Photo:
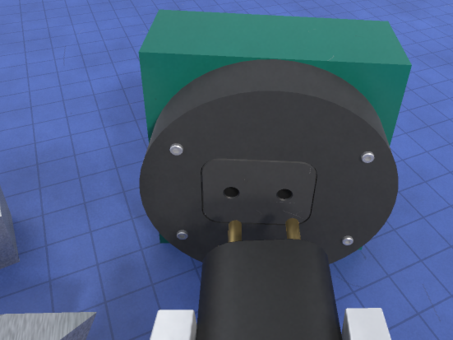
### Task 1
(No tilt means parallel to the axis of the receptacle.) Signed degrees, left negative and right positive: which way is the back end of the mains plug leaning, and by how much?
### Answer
+2°
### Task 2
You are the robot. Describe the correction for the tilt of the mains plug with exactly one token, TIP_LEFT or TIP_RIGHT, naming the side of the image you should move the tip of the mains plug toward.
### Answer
TIP_RIGHT
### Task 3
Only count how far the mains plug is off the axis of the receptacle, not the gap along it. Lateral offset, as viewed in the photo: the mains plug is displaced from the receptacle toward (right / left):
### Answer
Right
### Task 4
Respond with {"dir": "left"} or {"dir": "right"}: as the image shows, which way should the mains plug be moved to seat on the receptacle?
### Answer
{"dir": "left"}
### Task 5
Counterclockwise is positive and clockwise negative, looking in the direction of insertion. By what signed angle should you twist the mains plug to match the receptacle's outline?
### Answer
-4°
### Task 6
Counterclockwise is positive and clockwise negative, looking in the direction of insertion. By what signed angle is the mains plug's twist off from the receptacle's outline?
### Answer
+4°
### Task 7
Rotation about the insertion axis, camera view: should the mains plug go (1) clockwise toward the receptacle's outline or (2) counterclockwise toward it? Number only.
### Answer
1
